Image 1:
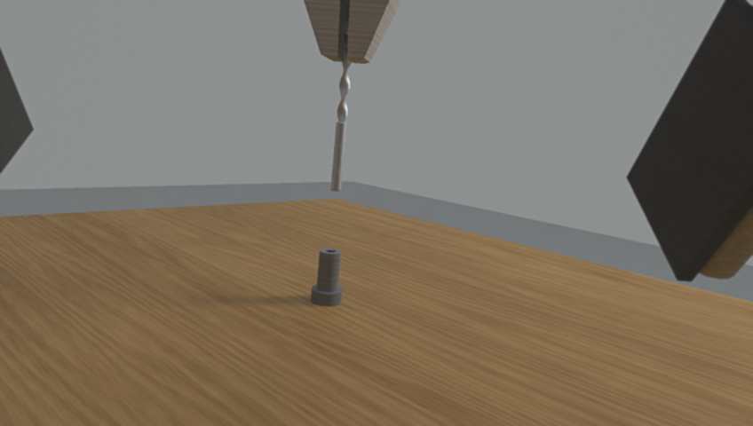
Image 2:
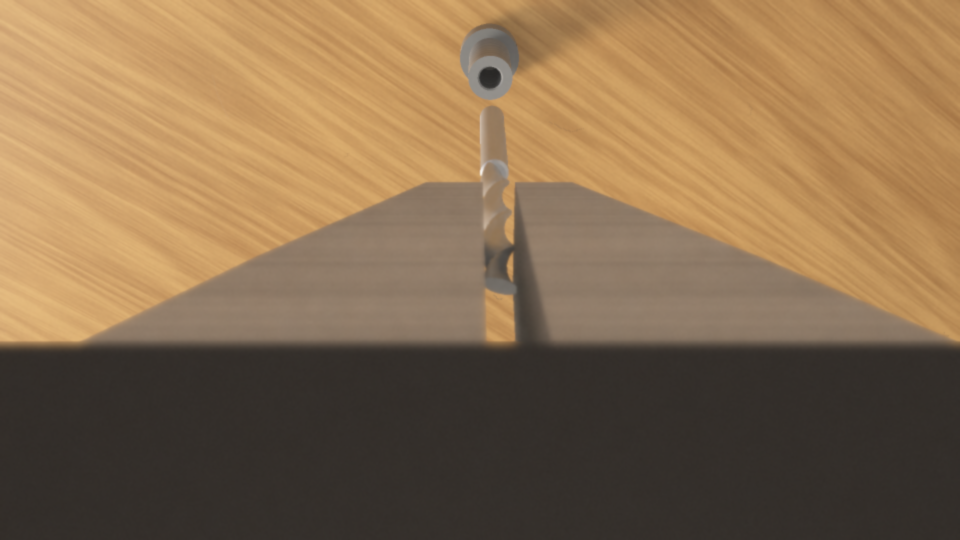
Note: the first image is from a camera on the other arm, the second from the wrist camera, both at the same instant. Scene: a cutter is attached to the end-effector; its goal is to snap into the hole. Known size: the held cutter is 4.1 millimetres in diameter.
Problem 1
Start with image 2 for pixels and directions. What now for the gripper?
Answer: It's lined up and straight, so slide it straight in.
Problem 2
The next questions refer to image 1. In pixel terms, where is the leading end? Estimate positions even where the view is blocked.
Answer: (335, 190)
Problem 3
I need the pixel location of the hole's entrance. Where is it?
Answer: (330, 250)
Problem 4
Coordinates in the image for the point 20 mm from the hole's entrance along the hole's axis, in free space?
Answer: (334, 202)
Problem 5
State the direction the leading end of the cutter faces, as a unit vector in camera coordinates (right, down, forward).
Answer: [-0.09, 0.98, 0.16]
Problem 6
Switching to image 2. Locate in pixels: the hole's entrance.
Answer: (490, 78)
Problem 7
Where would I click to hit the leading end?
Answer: (491, 116)
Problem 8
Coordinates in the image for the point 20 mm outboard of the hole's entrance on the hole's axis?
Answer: (491, 107)
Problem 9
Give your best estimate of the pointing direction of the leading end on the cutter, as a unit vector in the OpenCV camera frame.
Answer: [0.00, -0.47, 0.88]
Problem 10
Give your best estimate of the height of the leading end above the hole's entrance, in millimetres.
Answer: 24.9 mm
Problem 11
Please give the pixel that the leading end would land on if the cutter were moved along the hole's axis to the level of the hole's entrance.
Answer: (490, 78)
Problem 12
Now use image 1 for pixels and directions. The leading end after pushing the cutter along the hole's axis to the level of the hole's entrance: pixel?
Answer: (330, 250)
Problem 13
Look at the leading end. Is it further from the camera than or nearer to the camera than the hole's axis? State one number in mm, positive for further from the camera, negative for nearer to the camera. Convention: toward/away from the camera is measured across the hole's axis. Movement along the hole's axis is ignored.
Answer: 0.1
